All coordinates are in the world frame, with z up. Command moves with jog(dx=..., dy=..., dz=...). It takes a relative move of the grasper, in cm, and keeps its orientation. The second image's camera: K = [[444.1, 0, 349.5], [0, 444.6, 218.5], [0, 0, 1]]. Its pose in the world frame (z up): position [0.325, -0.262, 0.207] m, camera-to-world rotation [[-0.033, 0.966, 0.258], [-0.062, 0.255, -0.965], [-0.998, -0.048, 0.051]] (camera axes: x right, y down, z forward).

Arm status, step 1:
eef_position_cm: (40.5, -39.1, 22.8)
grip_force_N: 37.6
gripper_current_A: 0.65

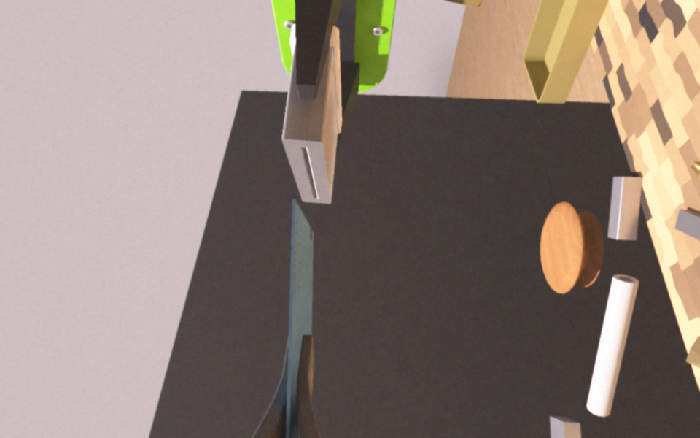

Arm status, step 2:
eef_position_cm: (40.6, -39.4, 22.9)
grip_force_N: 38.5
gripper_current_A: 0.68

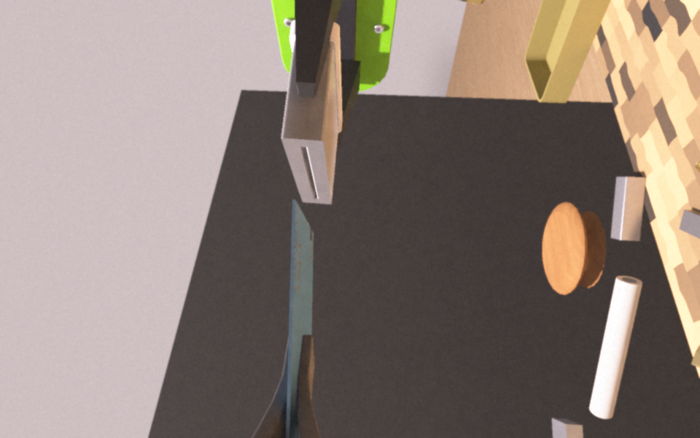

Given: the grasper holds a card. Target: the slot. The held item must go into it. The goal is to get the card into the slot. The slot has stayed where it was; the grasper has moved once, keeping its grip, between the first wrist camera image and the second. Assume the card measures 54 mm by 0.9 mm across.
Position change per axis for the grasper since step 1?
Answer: (0.1, -0.3, 0.1)
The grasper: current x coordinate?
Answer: 40.6 cm
